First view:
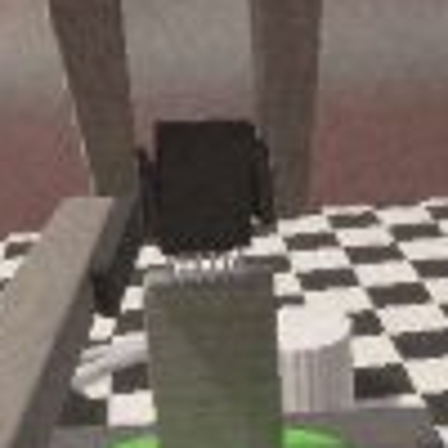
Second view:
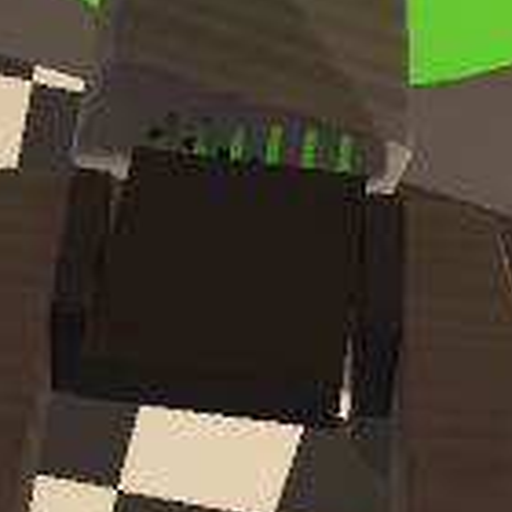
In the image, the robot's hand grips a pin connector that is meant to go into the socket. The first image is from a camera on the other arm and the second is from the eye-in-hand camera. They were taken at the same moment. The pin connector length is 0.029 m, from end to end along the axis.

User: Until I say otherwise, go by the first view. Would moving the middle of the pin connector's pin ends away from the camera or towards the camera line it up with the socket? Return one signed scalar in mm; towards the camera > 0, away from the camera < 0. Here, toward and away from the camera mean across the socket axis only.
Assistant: -4

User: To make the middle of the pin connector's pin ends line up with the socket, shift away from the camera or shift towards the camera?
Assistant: away

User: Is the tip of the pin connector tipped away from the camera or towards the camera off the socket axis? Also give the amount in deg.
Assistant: 1° away

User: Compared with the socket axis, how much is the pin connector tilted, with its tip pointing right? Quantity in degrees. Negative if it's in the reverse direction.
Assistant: -4

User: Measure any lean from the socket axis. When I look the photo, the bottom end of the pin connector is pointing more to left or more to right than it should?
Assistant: left

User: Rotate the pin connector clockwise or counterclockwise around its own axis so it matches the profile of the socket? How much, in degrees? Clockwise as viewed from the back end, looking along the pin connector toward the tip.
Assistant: 16° clockwise
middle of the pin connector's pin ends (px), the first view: x=205, y=281
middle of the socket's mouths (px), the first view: x=208, y=277
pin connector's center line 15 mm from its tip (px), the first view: x=205, y=201
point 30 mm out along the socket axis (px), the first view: x=194, y=113
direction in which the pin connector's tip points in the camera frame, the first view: [-0.06, 0.93, 0.37]
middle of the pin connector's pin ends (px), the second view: x=259, y=128
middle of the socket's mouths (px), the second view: x=239, y=159
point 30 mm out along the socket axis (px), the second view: x=215, y=455
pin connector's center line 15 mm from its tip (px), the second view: x=234, y=256
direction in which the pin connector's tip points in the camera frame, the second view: [0.11, -0.63, 0.77]
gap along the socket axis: 1 mm
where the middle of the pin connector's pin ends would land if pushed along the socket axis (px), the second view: x=259, y=122
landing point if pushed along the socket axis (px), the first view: x=205, y=285
